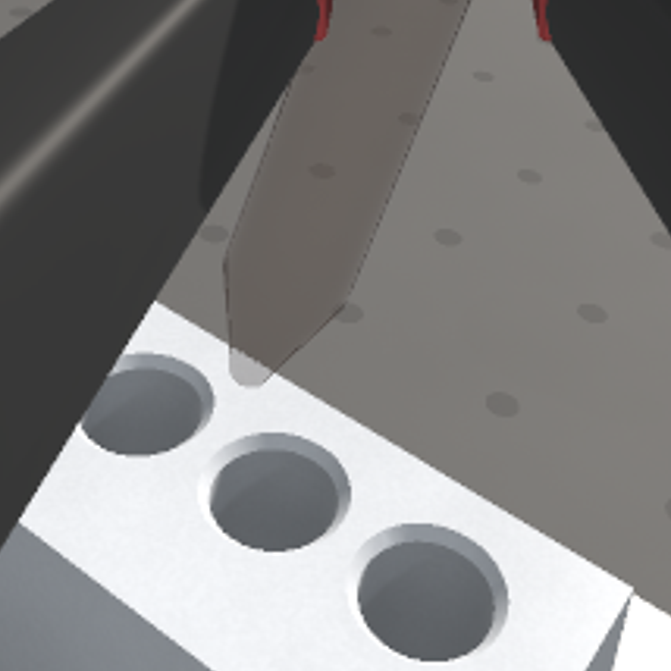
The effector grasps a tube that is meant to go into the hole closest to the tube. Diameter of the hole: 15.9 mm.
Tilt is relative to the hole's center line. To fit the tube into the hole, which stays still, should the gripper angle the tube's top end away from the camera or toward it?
Angle the top end 6 degrees toward the camera.

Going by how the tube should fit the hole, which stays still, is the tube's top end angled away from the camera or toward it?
The top end is angled 6 degrees away from the camera.

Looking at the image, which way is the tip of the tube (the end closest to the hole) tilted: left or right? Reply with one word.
left

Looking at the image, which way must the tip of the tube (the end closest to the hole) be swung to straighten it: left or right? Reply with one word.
right

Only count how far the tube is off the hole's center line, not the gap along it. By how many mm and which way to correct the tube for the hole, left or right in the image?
5 mm right

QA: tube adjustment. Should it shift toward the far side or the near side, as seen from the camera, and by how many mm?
Far side, 6 mm
